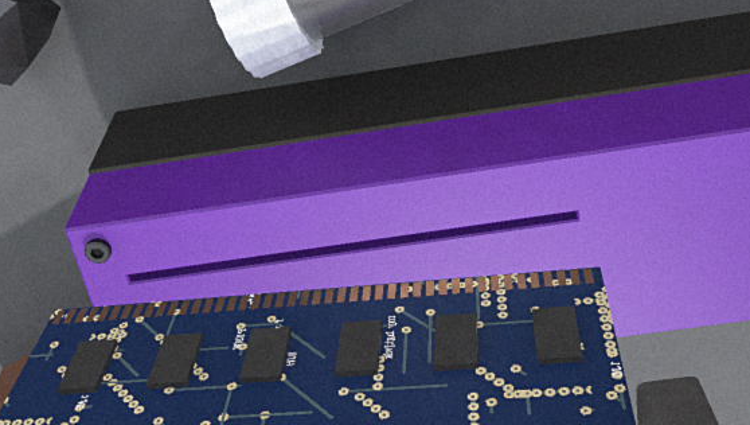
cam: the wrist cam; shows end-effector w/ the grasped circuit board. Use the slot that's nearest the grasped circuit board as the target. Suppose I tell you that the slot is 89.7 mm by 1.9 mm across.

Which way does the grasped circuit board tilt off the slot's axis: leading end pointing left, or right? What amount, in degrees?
right, 5°
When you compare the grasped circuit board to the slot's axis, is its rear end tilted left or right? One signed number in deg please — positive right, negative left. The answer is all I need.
-5
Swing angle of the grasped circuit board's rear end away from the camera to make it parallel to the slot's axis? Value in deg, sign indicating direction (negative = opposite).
-1
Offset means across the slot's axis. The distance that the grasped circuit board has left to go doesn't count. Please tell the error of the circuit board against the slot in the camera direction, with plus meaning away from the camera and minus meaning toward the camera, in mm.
-13.9 mm
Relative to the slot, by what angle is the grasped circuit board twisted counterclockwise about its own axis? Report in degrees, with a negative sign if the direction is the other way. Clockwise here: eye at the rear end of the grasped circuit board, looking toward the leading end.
0
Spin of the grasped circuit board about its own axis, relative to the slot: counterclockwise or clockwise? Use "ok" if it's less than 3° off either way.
ok
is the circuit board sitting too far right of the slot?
no
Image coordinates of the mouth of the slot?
(348, 248)
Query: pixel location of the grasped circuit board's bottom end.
(314, 292)
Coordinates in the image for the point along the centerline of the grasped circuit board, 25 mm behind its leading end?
(293, 407)
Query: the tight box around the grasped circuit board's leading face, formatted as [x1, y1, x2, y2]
[67, 267, 585, 315]
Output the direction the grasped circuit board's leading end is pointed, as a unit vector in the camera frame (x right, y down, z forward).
[0.10, -0.47, 0.88]
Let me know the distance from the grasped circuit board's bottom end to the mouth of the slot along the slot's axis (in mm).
32.2 mm
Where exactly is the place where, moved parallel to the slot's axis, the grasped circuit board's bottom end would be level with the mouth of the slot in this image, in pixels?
(319, 187)
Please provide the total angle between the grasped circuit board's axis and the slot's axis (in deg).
5°
